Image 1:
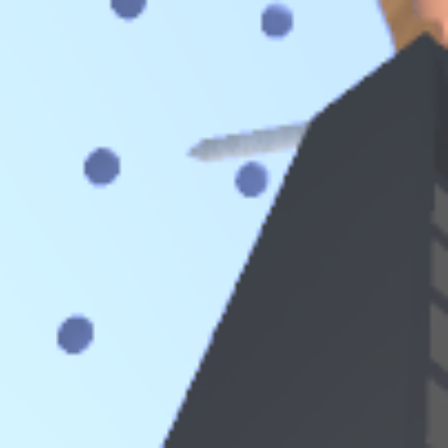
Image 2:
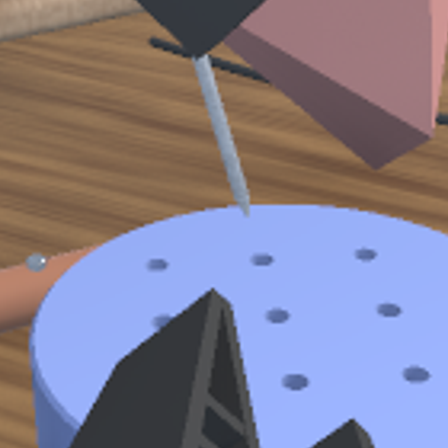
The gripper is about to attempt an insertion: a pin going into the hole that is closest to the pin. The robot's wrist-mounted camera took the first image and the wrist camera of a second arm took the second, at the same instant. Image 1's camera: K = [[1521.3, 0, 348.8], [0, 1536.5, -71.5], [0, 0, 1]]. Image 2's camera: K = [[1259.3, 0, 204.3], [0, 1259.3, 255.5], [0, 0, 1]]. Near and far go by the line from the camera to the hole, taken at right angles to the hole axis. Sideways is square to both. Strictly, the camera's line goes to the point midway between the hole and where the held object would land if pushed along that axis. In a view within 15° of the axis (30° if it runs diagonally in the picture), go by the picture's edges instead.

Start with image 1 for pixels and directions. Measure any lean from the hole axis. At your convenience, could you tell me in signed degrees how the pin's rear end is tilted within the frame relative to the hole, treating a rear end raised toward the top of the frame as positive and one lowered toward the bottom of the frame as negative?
+17.2°

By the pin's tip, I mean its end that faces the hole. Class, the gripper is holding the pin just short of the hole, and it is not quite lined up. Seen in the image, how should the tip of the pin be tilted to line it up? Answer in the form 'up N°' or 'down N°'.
up 17.2°

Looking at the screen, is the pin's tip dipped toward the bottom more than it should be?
Yes

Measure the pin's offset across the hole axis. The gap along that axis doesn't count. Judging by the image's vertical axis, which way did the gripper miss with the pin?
Up

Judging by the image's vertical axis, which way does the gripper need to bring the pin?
Down

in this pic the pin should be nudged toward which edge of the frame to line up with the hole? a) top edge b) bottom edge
b
